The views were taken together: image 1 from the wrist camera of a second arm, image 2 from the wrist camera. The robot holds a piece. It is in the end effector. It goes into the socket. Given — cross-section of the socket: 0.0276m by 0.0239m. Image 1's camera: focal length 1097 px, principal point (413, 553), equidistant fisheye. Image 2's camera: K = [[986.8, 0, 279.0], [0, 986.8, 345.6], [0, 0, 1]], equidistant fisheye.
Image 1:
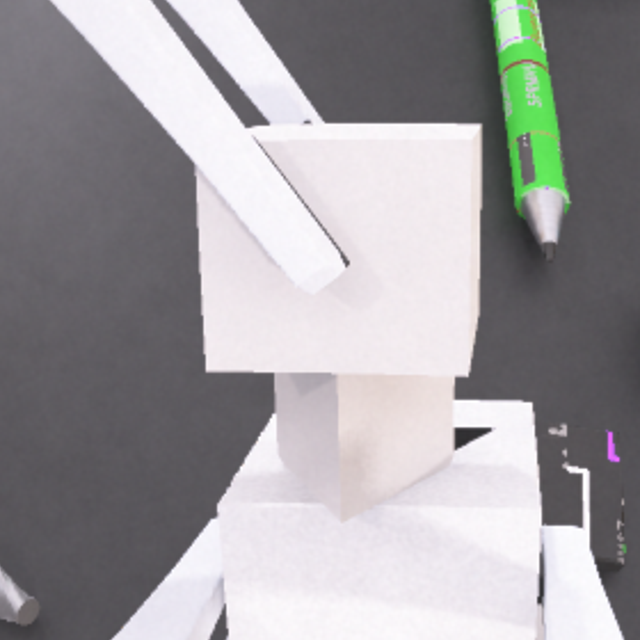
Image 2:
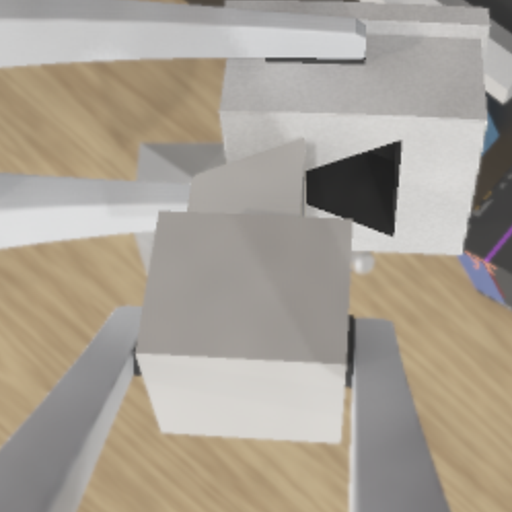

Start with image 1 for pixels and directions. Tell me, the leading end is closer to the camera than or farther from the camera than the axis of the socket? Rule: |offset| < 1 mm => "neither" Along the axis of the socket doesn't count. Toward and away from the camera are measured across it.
closer
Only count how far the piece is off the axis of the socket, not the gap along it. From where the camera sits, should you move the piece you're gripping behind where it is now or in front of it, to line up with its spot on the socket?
Behind
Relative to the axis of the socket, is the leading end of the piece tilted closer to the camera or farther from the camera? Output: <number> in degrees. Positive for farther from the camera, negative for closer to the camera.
0
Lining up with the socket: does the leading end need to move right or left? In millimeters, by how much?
right, 5 mm
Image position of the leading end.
(357, 482)
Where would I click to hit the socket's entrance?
(393, 445)
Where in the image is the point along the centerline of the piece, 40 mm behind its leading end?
(352, 147)
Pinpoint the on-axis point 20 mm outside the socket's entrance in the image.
(392, 297)
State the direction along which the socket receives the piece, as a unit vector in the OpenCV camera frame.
[0.00, 0.90, 0.43]
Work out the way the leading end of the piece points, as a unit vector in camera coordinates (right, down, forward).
[0.00, 0.90, 0.43]
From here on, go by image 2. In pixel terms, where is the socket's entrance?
(351, 189)
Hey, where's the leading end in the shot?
(268, 176)
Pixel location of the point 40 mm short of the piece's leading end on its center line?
(246, 389)
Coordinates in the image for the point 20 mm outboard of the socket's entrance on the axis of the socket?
(347, 288)
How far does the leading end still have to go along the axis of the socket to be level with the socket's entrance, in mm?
0 mm
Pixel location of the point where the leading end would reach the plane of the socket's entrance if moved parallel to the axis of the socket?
(268, 175)
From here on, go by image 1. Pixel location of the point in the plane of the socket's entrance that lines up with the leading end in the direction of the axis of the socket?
(357, 483)
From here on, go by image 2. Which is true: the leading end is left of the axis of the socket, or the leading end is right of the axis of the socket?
left
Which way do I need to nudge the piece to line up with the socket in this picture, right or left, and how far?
Right, 14 mm
